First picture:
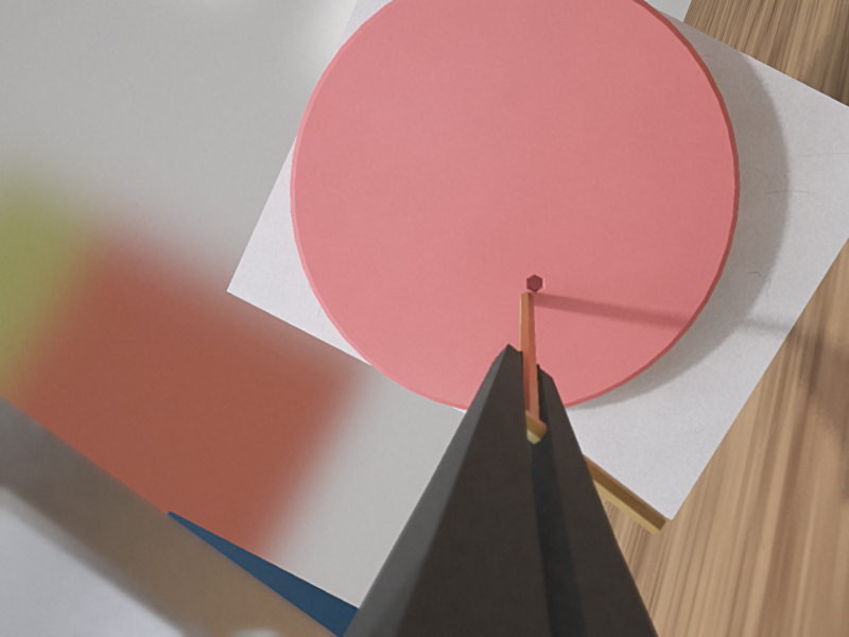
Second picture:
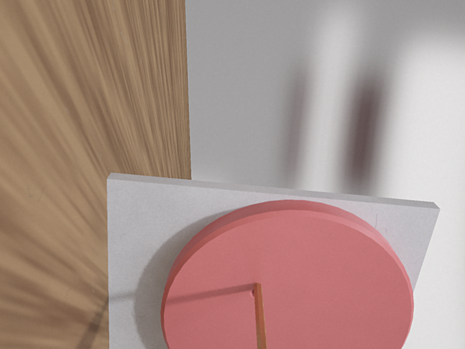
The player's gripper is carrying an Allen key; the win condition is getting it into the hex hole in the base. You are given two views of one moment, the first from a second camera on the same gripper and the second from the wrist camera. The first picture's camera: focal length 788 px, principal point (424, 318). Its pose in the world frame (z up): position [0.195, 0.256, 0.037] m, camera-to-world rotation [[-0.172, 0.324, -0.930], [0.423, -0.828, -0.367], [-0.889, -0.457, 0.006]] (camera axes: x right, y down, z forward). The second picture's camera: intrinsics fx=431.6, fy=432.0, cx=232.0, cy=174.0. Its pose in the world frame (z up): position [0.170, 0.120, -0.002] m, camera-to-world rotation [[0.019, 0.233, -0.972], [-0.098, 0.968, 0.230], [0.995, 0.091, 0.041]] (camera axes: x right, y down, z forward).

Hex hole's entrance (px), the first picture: (535, 283)
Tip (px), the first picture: (526, 297)
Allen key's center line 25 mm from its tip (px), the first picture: (527, 329)
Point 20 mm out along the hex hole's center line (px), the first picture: (539, 296)
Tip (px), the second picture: (257, 286)
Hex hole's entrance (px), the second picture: (255, 293)
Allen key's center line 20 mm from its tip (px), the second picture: (259, 316)
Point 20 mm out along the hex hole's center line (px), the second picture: (258, 329)
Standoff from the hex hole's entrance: 0.0003 m
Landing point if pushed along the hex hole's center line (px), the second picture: (257, 285)
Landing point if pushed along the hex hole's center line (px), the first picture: (526, 297)
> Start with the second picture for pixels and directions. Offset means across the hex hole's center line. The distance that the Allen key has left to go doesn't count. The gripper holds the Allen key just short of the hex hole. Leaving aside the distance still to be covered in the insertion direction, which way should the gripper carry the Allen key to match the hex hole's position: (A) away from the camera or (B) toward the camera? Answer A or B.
A
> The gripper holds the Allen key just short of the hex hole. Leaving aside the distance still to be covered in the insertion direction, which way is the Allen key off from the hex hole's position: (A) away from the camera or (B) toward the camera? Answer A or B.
B
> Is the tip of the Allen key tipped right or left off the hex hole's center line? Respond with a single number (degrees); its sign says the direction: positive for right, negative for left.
1
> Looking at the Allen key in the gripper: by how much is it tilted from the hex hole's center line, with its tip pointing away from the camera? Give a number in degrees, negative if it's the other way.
6
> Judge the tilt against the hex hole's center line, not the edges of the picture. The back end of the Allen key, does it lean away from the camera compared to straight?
No
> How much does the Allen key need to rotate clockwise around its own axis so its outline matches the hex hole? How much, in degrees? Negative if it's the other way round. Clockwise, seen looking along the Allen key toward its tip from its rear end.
-11
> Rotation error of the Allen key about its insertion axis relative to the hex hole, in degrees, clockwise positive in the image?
+11
